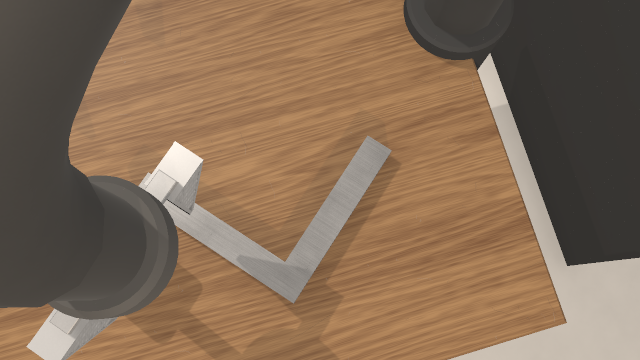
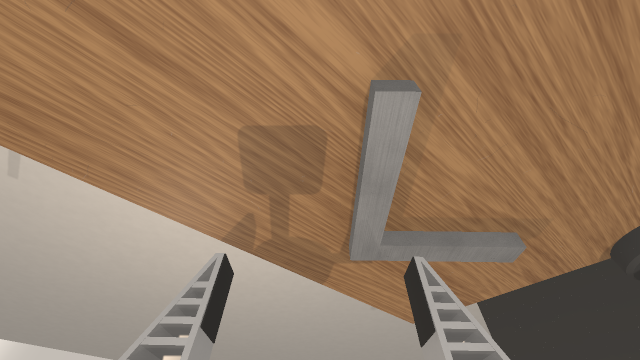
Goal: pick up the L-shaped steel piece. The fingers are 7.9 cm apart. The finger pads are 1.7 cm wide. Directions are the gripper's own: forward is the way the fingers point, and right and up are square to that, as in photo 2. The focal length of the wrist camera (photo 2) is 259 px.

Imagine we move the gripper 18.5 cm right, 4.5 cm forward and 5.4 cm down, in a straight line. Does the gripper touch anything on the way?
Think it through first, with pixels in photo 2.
Path of the gripper's tip: (318, 265) to (578, 253)
Height above the table: 7.8 cm to 3.3 cm
Nothing is in the way.
Answer: No

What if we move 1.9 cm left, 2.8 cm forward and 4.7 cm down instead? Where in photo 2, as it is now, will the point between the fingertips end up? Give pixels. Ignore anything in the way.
(289, 264)

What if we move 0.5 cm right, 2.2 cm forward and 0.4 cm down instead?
(329, 232)

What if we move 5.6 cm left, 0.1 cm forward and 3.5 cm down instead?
(214, 296)

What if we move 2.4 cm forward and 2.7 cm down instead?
(319, 253)

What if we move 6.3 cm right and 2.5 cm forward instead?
(441, 223)

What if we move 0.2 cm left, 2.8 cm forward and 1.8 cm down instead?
(315, 238)

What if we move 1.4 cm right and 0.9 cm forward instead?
(349, 247)
